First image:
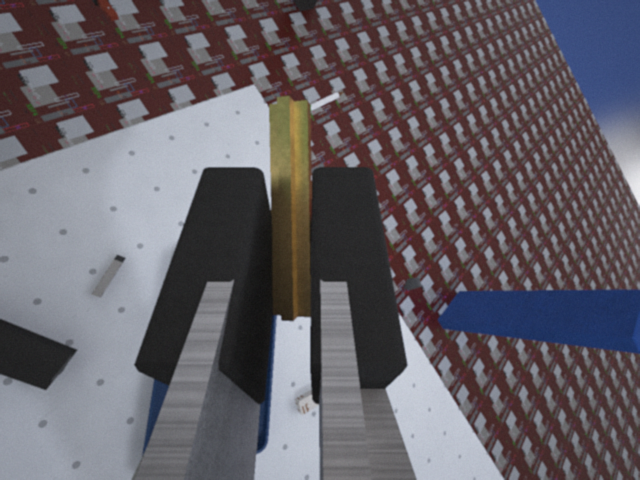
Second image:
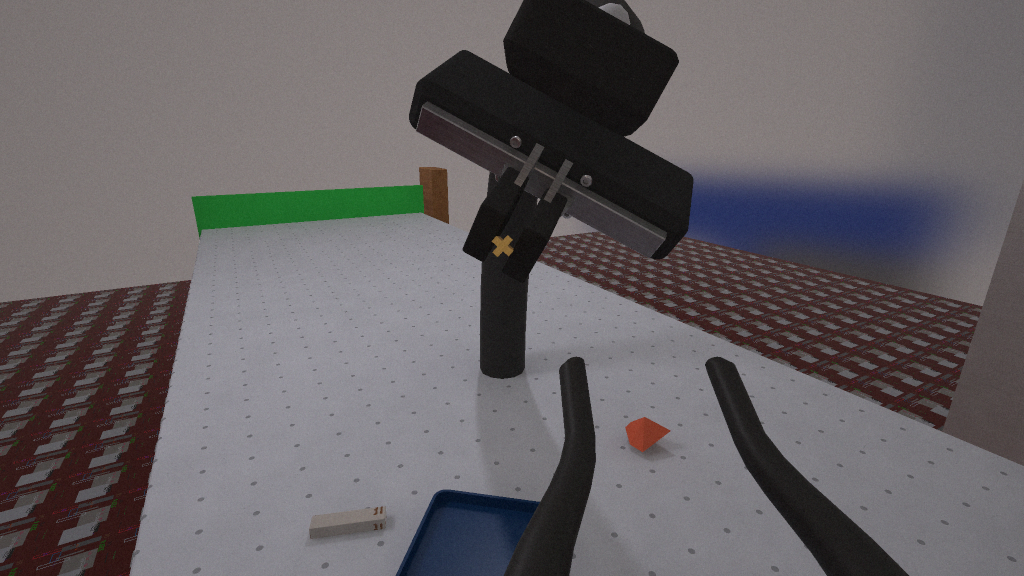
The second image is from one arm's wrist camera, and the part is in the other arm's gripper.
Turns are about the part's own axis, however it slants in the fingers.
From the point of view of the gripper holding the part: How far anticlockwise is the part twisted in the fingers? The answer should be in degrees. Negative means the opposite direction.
13
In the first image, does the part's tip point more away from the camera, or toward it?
Away
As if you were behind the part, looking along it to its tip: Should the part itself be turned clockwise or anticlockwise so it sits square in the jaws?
Clockwise
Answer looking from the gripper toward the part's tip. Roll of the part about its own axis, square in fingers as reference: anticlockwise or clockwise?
Anticlockwise
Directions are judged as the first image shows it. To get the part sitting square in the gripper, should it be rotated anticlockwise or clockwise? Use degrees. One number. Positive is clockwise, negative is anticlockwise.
13
